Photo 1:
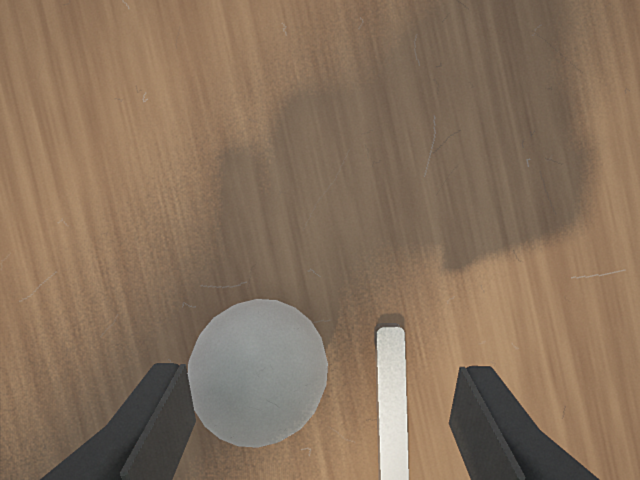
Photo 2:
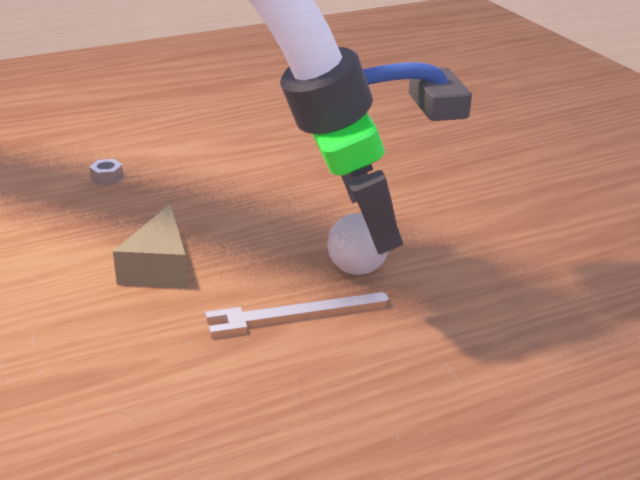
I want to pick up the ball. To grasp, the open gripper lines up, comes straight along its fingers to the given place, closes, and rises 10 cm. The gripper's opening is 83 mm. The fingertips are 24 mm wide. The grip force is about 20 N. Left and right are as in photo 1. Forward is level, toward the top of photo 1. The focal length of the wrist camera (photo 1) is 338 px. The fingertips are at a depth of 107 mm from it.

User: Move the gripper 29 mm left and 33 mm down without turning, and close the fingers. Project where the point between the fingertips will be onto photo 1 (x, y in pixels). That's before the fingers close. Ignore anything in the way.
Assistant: (252, 355)

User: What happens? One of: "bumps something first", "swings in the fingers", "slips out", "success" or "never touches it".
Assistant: success

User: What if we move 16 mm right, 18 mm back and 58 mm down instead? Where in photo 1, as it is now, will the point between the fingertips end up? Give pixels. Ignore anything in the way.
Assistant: (354, 373)

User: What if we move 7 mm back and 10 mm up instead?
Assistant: (322, 434)

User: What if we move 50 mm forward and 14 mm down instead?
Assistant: (322, 236)

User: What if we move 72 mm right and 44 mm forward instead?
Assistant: (553, 255)

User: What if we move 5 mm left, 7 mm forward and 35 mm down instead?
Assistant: (309, 336)

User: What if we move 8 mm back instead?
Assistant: (322, 419)
